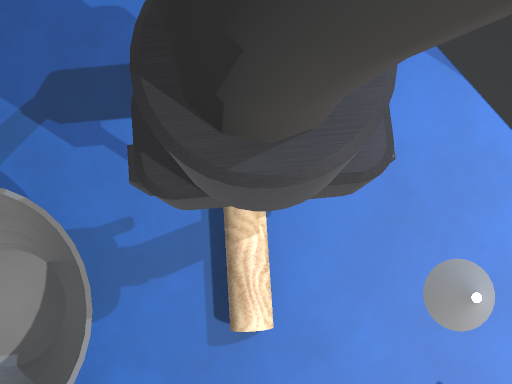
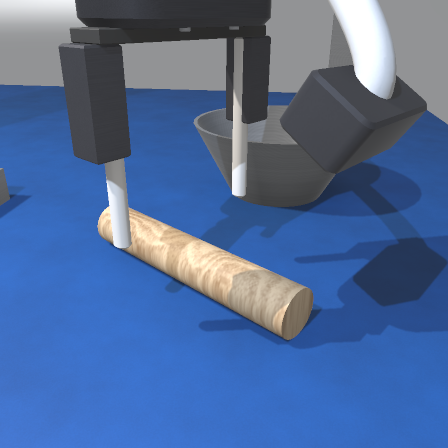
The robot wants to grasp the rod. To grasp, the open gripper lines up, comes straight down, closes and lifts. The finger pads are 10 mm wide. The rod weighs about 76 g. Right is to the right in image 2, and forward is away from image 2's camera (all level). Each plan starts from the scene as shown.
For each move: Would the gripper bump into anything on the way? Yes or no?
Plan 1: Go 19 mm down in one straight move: No
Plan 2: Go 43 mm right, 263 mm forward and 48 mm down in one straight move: Yes
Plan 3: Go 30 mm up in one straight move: No
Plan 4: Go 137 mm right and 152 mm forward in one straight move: Yes
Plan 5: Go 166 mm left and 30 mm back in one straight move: No
